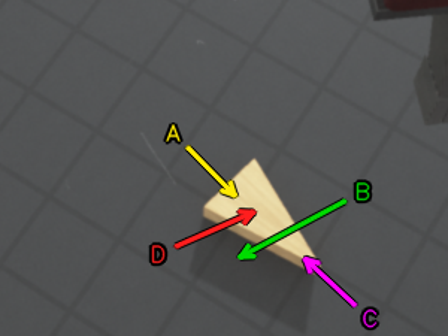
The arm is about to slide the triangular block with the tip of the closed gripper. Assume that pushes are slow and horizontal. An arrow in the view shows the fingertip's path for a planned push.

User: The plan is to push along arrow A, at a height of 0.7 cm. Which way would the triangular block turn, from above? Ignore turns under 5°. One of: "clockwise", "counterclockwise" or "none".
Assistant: none
